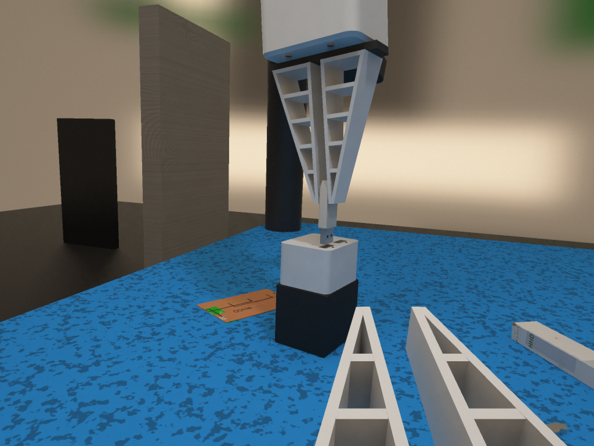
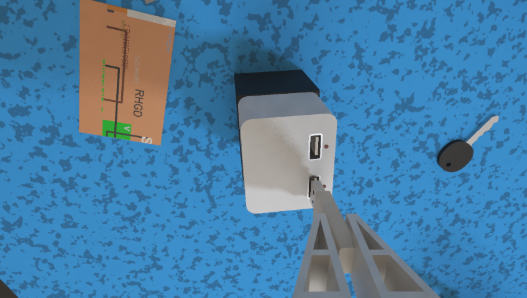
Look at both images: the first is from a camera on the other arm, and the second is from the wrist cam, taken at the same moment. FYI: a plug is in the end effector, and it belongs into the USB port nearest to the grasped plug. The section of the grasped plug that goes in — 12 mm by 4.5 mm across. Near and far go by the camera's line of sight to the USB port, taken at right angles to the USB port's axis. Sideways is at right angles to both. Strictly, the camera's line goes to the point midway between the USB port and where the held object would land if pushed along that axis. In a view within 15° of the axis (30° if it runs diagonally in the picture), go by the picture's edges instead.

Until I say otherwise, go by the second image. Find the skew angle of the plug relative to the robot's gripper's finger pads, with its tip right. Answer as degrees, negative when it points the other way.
-6.0
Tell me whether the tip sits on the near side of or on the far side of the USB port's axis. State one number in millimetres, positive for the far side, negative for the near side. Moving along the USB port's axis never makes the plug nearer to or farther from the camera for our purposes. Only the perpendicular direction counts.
0
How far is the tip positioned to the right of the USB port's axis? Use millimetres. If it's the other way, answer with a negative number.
0
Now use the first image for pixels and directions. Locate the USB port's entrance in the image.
[326, 246]
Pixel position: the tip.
[326, 242]
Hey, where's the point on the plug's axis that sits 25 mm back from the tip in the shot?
[328, 209]
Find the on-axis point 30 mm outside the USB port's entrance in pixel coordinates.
[328, 206]
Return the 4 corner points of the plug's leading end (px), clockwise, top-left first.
[319, 243], [328, 241], [333, 242], [324, 244]
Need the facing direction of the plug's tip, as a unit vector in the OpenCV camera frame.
[-0.04, 0.99, 0.16]
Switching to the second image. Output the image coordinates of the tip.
[314, 190]
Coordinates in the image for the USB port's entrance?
[313, 187]
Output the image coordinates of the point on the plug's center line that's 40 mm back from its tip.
[339, 247]
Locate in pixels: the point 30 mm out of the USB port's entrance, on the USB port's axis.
[330, 226]
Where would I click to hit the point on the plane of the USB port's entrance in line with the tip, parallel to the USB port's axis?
[313, 187]
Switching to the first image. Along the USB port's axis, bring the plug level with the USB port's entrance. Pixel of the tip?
[326, 246]
